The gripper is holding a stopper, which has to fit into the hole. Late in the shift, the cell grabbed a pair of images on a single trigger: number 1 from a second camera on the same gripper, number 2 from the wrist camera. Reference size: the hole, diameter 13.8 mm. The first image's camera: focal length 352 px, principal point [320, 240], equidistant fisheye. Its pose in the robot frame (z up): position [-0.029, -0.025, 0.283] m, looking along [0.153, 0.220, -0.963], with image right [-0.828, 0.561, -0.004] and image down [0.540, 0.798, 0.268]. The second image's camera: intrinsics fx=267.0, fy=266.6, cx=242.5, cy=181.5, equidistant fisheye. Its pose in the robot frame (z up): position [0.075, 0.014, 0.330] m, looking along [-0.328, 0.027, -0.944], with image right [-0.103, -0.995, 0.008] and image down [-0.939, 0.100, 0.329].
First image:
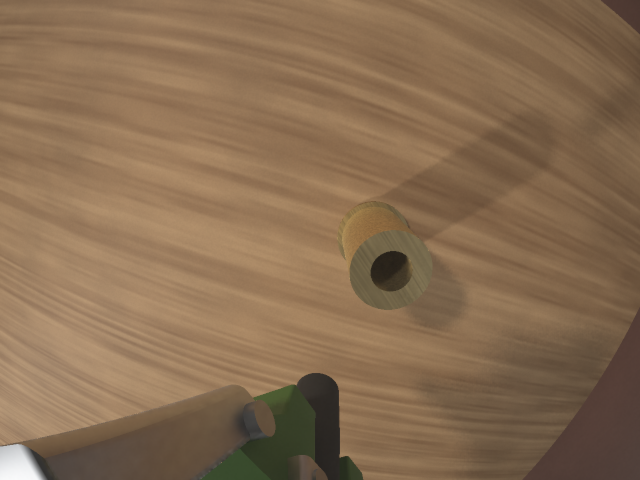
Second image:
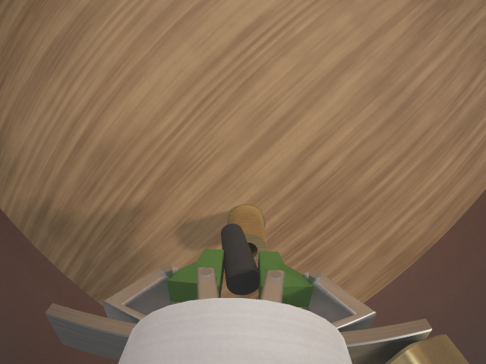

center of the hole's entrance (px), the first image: [391, 271]
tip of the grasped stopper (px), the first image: [317, 391]
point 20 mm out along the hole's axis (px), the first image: [405, 298]
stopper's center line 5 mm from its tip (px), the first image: [315, 401]
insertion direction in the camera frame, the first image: [0.00, -0.27, 0.96]
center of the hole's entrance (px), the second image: [247, 251]
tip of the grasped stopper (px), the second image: [231, 233]
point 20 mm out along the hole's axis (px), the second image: [248, 269]
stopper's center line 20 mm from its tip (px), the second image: [237, 255]
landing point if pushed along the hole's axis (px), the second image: [233, 208]
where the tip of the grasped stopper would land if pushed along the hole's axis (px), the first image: [318, 334]

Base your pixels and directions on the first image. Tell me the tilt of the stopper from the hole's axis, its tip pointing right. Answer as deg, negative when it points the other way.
+2

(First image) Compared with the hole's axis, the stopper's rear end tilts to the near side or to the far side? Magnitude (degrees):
near side, 8°

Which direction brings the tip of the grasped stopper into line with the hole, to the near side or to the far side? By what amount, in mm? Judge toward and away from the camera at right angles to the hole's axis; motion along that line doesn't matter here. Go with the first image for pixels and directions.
near side, 17.3 mm

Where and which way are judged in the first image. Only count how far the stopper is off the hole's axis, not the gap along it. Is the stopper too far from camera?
Yes

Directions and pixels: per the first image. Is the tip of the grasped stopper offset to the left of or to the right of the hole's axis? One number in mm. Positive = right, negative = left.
-27.5
